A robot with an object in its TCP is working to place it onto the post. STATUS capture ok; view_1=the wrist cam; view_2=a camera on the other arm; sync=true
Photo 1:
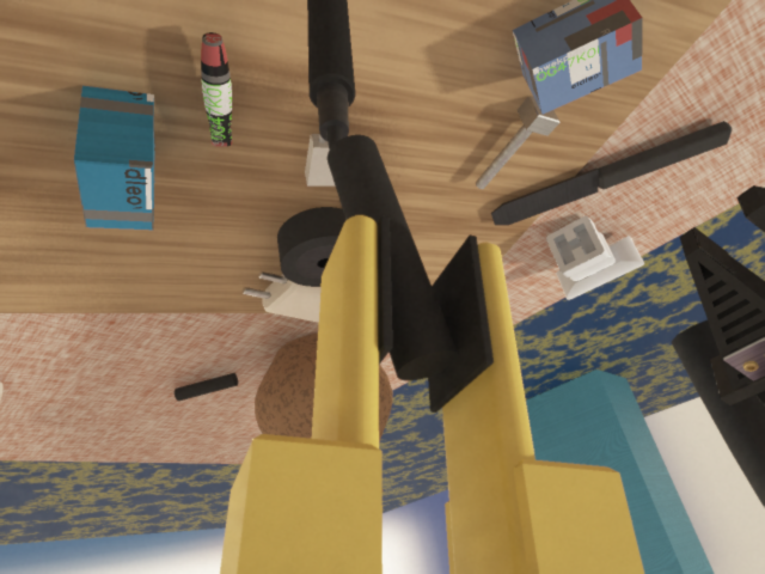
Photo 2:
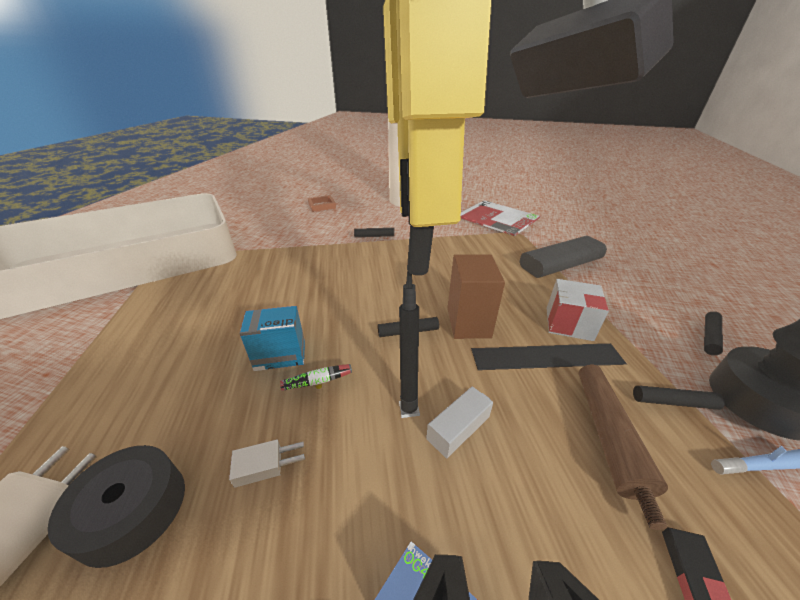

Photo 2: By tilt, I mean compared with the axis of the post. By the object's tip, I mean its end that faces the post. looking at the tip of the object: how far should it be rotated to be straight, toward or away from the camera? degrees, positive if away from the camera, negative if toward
-11.1°

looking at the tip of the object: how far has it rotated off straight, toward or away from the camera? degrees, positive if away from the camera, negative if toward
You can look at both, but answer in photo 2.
+11.1°

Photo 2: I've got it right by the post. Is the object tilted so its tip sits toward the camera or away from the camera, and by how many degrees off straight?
Tip away from the camera, 11.1°

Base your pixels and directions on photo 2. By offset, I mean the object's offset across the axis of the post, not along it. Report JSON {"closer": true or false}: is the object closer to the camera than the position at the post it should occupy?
{"closer": true}

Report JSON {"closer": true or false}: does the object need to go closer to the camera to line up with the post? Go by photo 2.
{"closer": false}

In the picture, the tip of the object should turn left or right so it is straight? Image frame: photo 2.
right

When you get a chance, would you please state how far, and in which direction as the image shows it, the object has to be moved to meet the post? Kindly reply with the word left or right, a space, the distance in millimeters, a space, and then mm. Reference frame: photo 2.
left 4.3 mm

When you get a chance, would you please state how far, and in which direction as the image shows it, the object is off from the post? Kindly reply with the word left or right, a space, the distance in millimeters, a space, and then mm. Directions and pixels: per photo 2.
right 4.3 mm
